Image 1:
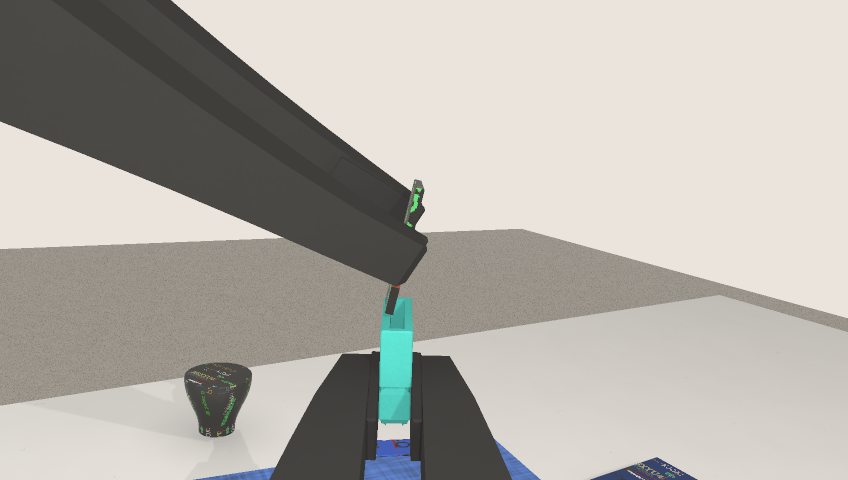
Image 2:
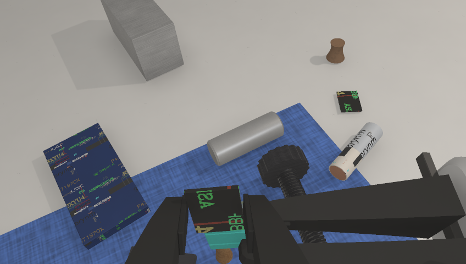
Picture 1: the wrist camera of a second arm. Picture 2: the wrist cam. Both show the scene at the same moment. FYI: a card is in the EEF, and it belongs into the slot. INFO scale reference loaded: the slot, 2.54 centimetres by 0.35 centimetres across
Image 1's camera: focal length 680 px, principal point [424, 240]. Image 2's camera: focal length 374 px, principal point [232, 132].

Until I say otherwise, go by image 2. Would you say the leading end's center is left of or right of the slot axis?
left
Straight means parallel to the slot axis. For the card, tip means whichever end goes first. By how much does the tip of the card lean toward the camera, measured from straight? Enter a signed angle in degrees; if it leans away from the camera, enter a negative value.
12°
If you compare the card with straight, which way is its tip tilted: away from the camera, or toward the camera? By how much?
Toward the camera, 12 degrees
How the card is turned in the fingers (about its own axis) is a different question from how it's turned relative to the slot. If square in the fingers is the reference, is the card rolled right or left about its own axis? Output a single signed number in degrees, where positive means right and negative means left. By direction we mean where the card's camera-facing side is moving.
-2
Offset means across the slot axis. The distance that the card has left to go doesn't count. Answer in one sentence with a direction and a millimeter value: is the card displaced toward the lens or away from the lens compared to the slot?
It is displaced 0.7 mm toward the lens.
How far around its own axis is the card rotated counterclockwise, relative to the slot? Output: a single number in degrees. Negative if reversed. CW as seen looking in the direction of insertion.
0
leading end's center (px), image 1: [389, 301]
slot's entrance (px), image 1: [397, 312]
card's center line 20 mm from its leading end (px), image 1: [408, 228]
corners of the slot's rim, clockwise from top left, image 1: [391, 298], [404, 299], [404, 328], [389, 328]
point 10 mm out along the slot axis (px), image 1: [398, 274]
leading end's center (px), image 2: [220, 229]
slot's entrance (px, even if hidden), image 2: [233, 225]
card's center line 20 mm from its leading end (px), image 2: [215, 205]
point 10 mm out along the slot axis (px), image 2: [232, 217]
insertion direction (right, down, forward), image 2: [0.09, 0.58, 0.81]
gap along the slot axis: 1.0 mm
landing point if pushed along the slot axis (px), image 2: [221, 230]
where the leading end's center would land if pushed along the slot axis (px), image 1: [389, 305]
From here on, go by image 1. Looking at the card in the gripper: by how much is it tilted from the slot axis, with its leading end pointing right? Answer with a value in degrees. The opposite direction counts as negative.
-12
